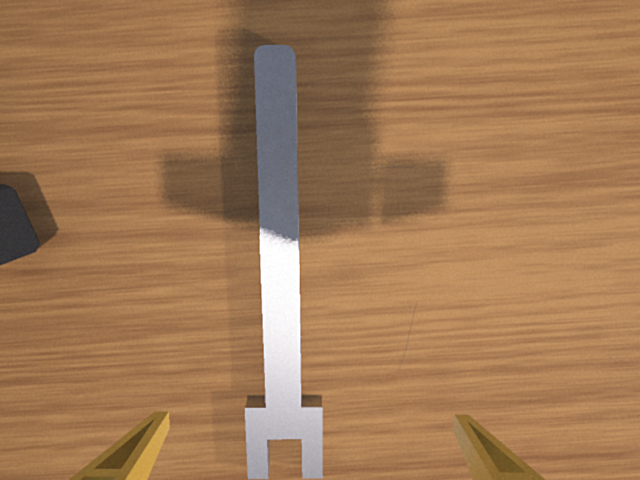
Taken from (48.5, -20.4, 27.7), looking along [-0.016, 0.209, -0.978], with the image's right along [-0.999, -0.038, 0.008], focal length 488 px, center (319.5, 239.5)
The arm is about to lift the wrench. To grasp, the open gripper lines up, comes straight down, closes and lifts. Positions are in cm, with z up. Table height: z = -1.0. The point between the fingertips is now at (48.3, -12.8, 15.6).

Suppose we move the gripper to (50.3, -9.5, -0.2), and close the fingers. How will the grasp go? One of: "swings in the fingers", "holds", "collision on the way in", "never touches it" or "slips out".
holds

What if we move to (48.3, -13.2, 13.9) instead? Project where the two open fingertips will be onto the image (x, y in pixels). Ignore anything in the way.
(185, 374) and (440, 376)
